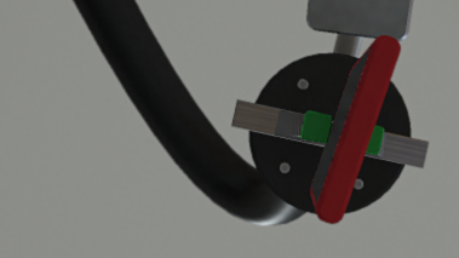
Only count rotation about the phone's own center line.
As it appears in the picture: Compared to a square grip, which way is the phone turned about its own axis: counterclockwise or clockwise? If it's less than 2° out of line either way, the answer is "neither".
Clockwise

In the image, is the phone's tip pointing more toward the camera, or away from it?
Toward

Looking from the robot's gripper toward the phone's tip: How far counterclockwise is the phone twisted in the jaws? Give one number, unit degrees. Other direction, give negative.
7
